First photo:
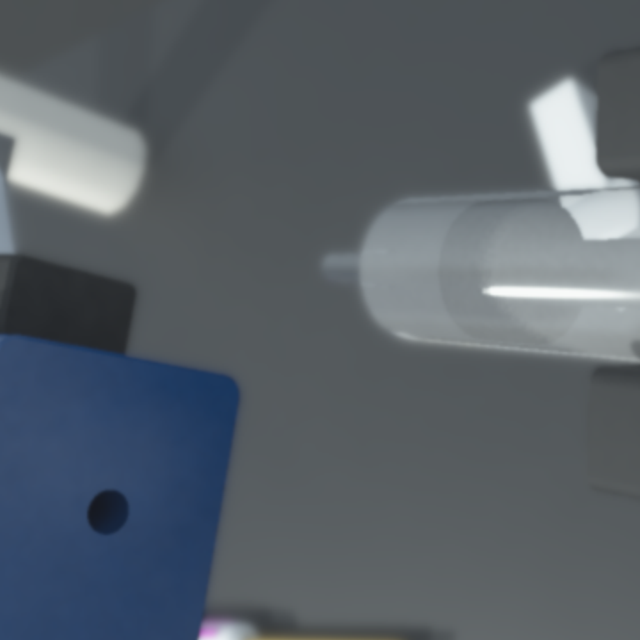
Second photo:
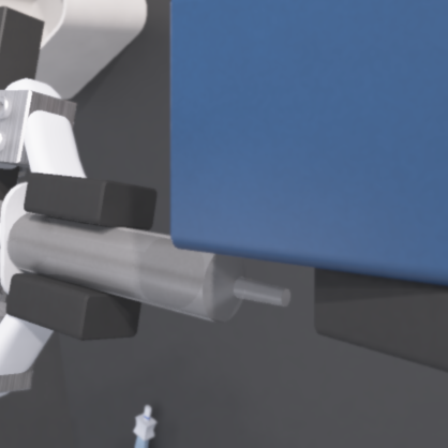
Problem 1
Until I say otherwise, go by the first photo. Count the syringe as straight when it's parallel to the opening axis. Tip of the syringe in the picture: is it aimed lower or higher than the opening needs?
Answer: higher

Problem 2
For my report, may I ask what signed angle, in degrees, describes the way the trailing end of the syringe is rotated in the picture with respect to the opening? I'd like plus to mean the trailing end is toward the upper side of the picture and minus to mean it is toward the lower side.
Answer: -2°

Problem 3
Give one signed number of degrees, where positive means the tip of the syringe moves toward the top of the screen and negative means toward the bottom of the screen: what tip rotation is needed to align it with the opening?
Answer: -2

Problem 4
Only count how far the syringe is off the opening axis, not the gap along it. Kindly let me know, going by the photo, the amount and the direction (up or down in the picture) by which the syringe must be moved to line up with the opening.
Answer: Down, 25.3 mm

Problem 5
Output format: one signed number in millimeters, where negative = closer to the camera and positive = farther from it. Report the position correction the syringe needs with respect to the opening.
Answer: -21.1

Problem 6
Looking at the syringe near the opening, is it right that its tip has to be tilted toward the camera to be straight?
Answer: No

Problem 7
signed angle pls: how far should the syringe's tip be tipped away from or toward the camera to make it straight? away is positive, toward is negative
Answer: +4°

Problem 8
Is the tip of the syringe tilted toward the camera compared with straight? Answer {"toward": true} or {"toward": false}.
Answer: {"toward": true}
